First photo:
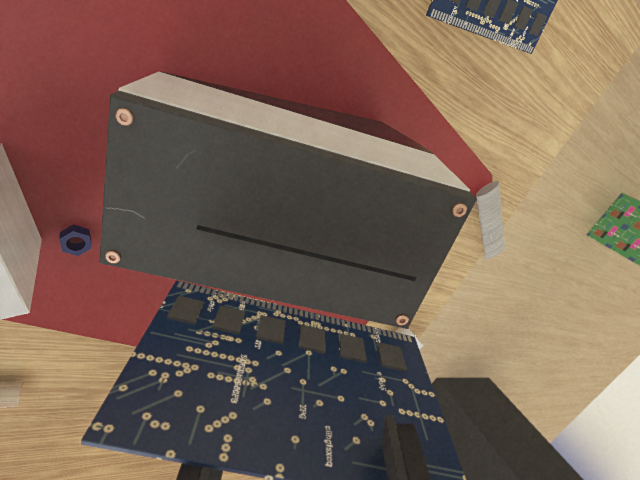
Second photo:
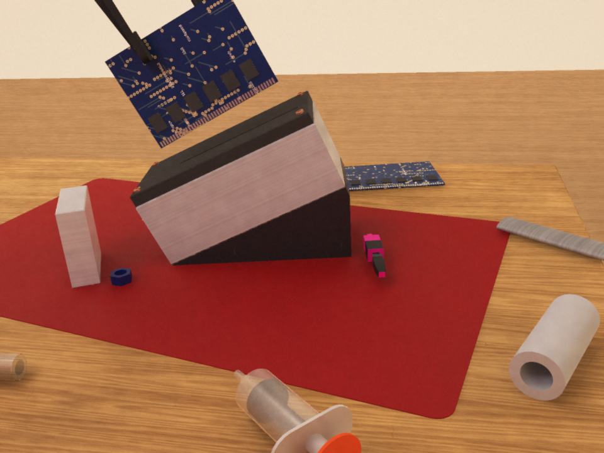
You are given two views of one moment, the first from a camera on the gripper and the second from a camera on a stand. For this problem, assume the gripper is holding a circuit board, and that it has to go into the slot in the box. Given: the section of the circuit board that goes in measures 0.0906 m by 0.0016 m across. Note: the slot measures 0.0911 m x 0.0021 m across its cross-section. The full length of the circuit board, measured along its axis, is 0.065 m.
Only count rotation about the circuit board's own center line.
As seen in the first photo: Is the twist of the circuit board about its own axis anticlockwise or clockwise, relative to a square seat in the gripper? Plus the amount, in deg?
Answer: 16° clockwise
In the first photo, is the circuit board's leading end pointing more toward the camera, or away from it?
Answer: Away
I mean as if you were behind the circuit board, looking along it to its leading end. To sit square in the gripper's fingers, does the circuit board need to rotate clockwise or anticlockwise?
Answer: Anticlockwise
